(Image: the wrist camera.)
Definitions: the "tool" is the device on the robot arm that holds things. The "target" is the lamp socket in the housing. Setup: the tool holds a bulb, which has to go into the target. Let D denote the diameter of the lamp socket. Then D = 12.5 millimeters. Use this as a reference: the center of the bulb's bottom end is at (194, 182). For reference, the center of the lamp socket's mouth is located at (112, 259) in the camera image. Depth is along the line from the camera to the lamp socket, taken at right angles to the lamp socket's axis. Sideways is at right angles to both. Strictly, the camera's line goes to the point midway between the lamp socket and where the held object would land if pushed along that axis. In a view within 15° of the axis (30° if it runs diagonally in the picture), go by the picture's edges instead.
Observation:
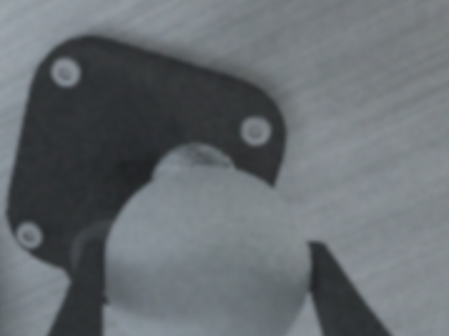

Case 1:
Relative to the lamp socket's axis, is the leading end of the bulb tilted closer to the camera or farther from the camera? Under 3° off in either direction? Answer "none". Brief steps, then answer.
Leading end at (194, 182)
30 mm back along its center line: (208, 282)
If it were straight, that would be at (154, 283)
The difference has a component of 19.9 px closer to the camera
At about 7.42 px/mm, that's 19.9 / 7.42 = 2.7 mm
Its tail end leans asin(2.7 / 30) = 5° that way, so its leading end points farther from the camera
=> Farther
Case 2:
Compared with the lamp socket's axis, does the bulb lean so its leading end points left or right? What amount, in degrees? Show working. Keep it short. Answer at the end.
Leading end at (194, 182)
30 mm back along its center line: (208, 282)
If it were straight, that would be at (154, 283)
The difference has a component of 49.0 px right
At about 8.51 px/mm, that's 49.0 / 8.51 = 5.8 mm
Its tail end leans asin(5.8 / 30) = 11° that way, so its leading end points left
=> Left, 11°
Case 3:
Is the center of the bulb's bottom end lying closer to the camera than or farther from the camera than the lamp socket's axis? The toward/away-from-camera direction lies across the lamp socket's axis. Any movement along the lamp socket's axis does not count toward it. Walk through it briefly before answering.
Leading end at (194, 182), lamp socket at (112, 259)
Gap along the axis ≈ 1.3 mm
Pushed straight in, it lands at (195, 178)
Its miss has a component of 106.9 px closer to the camera
Scale that way ≈ 6.23 px/mm
Offset = 106.9 / 6.23 = 17.2 mm
=> Closer
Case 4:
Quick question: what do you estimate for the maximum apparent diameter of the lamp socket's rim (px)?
85 px
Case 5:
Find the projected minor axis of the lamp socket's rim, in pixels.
73 px
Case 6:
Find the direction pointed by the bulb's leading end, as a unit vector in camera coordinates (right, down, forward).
[-0.01, -0.49, 0.87]
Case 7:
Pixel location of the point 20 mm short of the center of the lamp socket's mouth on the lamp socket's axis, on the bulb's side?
(80, 327)
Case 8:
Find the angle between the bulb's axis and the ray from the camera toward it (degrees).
23°
